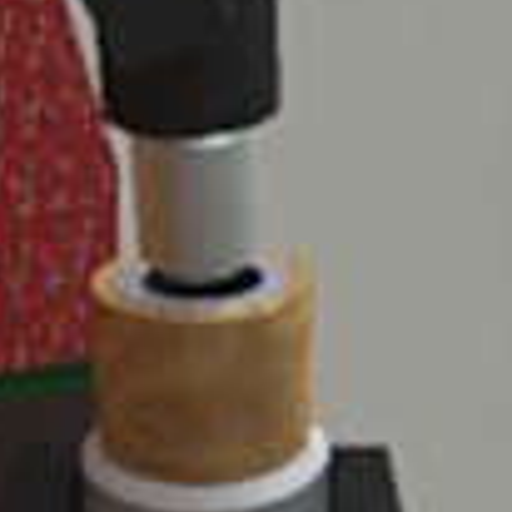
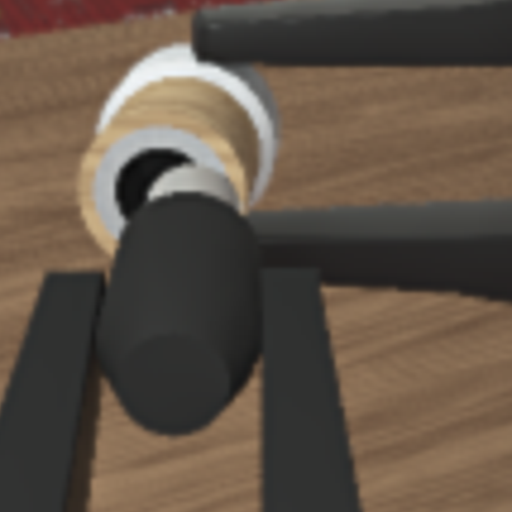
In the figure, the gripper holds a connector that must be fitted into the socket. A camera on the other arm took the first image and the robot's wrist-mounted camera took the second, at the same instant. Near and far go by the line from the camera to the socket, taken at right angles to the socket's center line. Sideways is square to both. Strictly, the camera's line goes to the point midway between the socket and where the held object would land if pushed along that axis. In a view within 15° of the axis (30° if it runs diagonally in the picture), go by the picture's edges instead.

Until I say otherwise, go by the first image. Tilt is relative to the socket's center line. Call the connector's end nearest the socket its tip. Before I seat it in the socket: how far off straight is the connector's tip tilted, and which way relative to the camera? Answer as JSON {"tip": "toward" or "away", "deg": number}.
{"tip": "away", "deg": 6}
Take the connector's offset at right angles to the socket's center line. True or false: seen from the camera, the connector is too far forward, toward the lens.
True
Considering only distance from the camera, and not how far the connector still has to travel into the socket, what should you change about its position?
Move it farther from the camera
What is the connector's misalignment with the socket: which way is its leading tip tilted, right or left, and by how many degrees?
Right, 2 degrees
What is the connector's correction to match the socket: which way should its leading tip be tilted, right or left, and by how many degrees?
Left, 2 degrees
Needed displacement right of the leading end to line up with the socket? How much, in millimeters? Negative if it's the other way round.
+0.1
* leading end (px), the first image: (201, 262)
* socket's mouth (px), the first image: (202, 278)
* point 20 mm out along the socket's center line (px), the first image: (198, 55)
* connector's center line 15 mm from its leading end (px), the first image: (190, 95)
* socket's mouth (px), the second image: (162, 193)
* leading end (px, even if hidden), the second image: (194, 204)
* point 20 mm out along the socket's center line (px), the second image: (126, 263)
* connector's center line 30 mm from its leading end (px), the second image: (178, 336)
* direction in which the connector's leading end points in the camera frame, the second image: [-0.02, -0.22, 0.98]
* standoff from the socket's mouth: 3.0 mm
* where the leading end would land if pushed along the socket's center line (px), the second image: (198, 194)
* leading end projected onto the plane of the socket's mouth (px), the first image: (201, 296)
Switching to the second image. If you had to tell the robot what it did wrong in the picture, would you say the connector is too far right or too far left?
I'd say it's too far right.
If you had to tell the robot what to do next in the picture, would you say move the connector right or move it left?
I'd say move it left.
